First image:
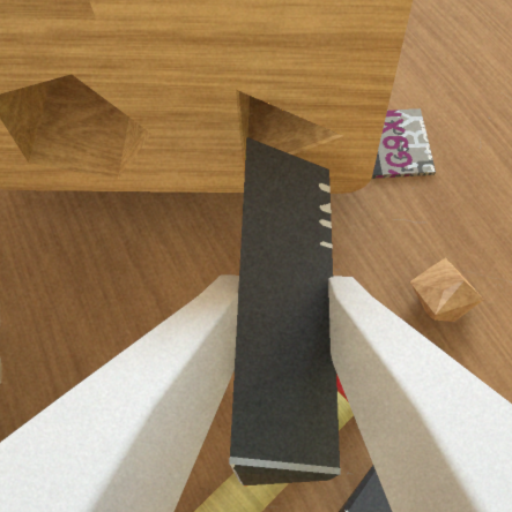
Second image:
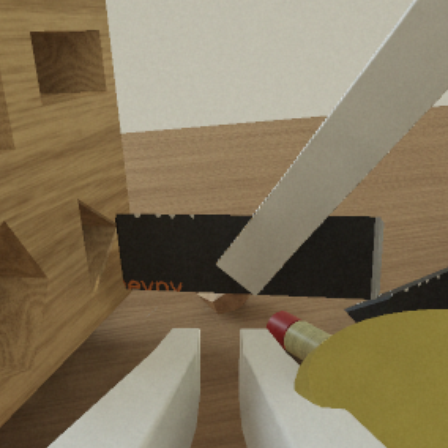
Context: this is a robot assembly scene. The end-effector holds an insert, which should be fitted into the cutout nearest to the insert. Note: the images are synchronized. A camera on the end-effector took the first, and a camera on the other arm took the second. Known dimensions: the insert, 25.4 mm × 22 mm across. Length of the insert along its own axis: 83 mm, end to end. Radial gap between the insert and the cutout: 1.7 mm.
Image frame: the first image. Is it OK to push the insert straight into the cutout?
Yes. It's lined up and straight, so slide it straight in.

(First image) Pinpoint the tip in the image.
(276, 165)

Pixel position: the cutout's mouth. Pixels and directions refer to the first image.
(274, 135)

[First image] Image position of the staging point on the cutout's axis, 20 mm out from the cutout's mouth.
(273, 193)

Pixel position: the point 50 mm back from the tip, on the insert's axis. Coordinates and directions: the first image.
(272, 334)

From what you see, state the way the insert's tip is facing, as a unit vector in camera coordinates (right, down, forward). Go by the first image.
[0.01, -0.89, 0.46]

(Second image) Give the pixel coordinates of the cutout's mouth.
(97, 241)

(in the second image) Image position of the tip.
(126, 245)

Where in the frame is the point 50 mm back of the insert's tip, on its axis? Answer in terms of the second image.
(275, 249)

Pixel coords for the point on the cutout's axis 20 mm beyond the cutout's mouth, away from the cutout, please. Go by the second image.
(154, 243)

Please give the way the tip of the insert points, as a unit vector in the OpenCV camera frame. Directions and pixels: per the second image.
[-0.97, -0.06, 0.24]

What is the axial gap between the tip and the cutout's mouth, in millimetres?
9.8 mm

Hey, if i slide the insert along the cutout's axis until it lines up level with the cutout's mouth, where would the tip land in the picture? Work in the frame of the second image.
(99, 244)

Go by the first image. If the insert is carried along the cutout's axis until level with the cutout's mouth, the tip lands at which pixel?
(276, 138)
